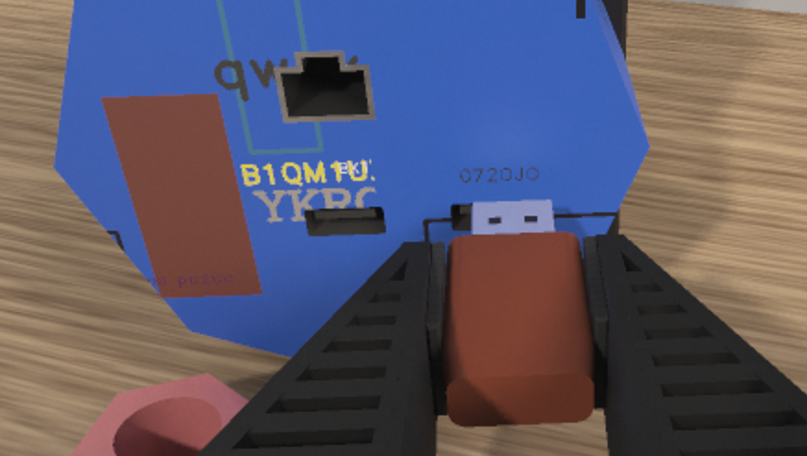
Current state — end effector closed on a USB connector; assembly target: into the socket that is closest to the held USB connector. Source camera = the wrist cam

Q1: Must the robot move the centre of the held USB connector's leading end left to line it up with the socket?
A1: yes

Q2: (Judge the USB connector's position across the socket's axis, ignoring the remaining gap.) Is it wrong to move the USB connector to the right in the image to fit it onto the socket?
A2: Yes

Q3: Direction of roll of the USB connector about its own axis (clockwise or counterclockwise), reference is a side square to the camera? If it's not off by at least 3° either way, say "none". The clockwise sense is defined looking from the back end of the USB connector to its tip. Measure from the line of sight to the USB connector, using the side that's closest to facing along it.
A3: none

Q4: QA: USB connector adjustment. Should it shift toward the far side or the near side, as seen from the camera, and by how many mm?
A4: Far side, 4.3 mm

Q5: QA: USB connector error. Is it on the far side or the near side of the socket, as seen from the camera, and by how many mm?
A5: Near side, 4.3 mm

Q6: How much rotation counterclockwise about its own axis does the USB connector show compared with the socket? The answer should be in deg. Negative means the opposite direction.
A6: 0

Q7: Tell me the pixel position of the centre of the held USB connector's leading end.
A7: (512,213)

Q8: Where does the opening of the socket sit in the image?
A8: (490,216)

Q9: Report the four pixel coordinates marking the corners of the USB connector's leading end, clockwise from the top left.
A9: (472,201), (551,198), (551,224), (473,227)

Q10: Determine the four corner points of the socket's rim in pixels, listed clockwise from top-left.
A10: (450,204), (529,201), (529,228), (452,231)

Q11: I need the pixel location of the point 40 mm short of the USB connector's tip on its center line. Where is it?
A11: (519,385)

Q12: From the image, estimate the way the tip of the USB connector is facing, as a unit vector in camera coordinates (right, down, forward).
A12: [-0.04, -0.60, 0.80]

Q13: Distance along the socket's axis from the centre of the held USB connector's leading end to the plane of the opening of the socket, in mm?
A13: 6.3 mm

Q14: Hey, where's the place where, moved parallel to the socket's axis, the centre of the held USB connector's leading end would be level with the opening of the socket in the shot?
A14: (511,192)
